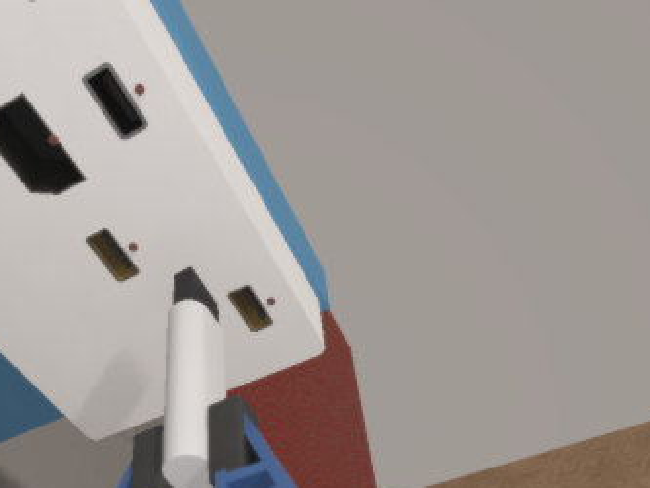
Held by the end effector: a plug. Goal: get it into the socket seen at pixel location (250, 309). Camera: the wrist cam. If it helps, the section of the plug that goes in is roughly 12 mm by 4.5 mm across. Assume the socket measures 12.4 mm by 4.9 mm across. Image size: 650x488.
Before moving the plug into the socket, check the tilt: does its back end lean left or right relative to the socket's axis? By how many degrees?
Right, 1 deg

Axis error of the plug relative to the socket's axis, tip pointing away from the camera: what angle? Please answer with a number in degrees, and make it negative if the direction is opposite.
2

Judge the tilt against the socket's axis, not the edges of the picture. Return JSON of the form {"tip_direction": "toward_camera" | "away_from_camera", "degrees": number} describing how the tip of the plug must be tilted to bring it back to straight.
{"tip_direction": "toward_camera", "degrees": 2}

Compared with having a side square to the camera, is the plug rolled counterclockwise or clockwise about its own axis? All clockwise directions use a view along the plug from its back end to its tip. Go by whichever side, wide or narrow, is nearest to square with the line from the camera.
Counterclockwise

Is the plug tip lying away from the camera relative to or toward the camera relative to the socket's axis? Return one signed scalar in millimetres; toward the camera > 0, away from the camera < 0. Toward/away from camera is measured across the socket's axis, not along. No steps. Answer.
10.9

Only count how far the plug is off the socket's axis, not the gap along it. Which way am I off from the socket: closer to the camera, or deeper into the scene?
Closer to the camera.
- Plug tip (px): (196, 289)
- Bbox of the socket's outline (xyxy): [229, 286, 271, 330]
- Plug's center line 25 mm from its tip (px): (196, 367)
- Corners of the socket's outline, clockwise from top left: (229, 294), (248, 286), (271, 323), (253, 330)
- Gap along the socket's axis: 6.4 mm
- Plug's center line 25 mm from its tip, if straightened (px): (194, 370)
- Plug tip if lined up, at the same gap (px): (251, 327)
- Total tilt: 2 deg
